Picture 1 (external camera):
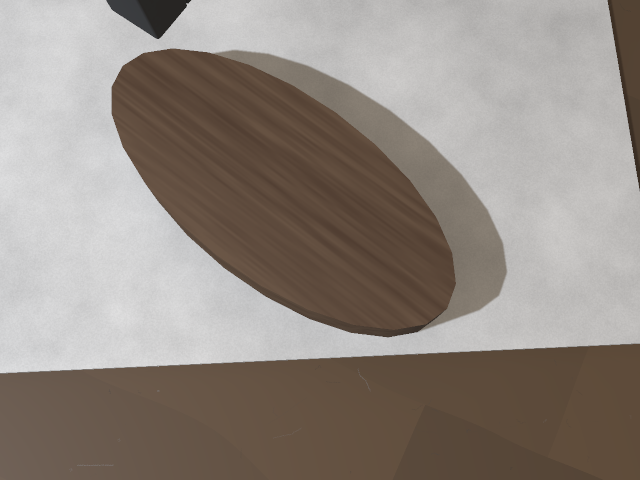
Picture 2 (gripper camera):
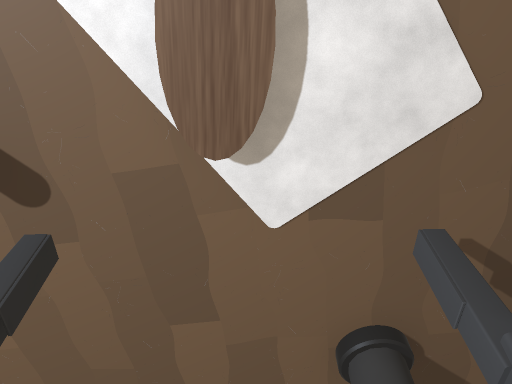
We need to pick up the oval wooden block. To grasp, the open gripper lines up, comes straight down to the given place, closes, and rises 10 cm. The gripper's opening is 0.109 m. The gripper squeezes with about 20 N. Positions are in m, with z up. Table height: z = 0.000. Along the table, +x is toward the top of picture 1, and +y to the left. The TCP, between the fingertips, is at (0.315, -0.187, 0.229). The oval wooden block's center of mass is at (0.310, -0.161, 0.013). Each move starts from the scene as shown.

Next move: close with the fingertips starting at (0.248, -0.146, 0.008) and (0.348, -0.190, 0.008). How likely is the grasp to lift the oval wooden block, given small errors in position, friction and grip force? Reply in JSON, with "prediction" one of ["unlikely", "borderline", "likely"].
{"prediction": "likely"}

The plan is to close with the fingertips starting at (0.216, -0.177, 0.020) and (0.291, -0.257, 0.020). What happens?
It slips out of the fingers as they lift.

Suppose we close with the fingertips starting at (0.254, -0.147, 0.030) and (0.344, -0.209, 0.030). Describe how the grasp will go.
The fingers miss it, and close on air.

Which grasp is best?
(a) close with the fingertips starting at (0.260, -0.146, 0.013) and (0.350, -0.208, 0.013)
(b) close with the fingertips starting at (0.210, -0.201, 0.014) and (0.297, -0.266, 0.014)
(a)

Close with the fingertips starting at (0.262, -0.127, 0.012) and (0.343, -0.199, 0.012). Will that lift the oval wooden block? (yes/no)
yes

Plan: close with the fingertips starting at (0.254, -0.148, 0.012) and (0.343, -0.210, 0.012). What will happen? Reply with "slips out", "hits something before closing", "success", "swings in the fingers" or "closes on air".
success

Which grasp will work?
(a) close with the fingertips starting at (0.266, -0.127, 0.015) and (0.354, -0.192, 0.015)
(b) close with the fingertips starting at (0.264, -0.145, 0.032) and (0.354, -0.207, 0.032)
(a)
